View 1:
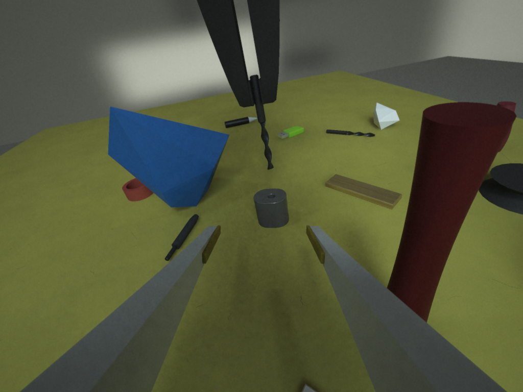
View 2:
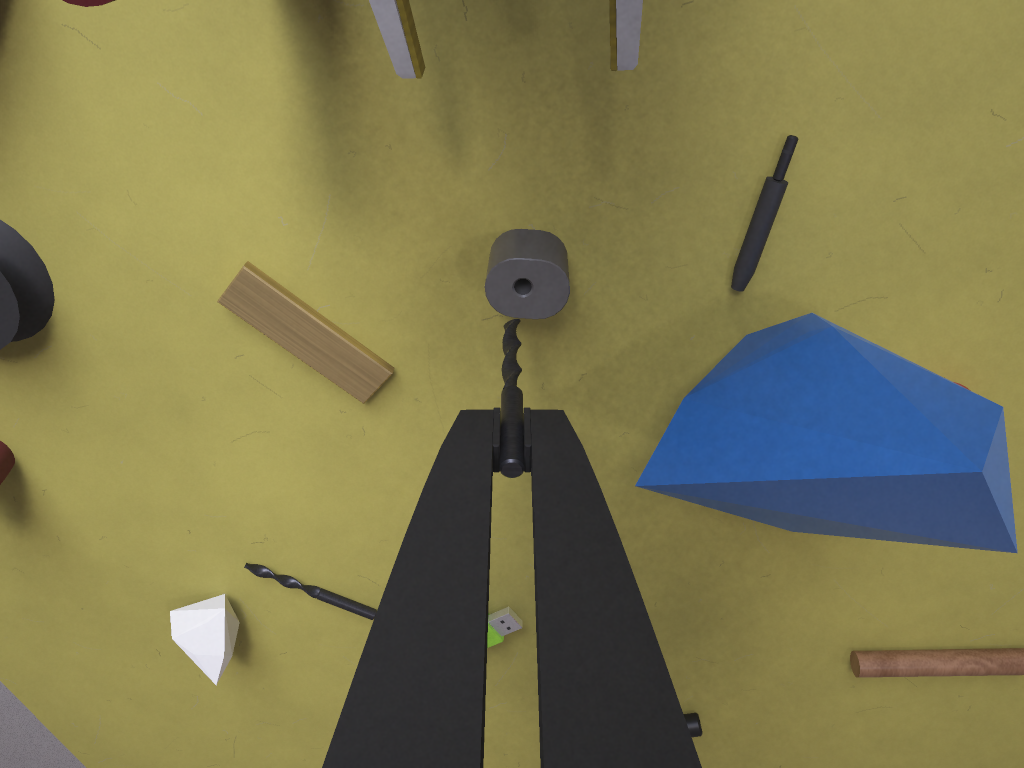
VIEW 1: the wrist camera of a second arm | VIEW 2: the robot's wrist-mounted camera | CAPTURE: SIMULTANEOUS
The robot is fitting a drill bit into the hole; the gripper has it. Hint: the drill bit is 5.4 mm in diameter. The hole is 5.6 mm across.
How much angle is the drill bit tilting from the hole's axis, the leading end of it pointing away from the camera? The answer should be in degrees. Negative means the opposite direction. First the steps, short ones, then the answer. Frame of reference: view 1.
If it were straight, the drill bit would be seen about 61° from end-on
It's seen about 63° from end-on
Its back end leans 63 - 61 = 2° away from the camera, so its leading end points towards the camera
=> -2

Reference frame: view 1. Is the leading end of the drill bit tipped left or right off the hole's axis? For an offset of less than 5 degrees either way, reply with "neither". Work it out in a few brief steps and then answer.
Leading end at (270, 168)
50 mm back along its center line: (258, 100)
If it were straight, that would be at (260, 100)
The difference has a component of 2.4 px left
At about 1.54 px/mm, that's 2.4 / 1.54 = 1.6 mm
Its back end leans asin(1.6 / 50) = 2° that way, so its leading end points right
=> neither
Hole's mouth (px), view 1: (271, 195)
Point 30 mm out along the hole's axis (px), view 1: (266, 163)
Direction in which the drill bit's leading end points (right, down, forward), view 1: [0.17, 0.83, 0.53]
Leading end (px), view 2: (511, 323)
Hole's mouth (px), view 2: (522, 287)
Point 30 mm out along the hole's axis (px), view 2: (520, 331)
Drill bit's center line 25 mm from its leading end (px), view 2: (511, 370)
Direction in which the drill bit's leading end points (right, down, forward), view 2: [0.00, -0.55, 0.83]
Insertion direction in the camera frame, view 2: [0.03, -0.53, 0.85]
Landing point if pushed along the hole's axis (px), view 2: (514, 286)
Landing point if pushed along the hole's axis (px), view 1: (274, 195)
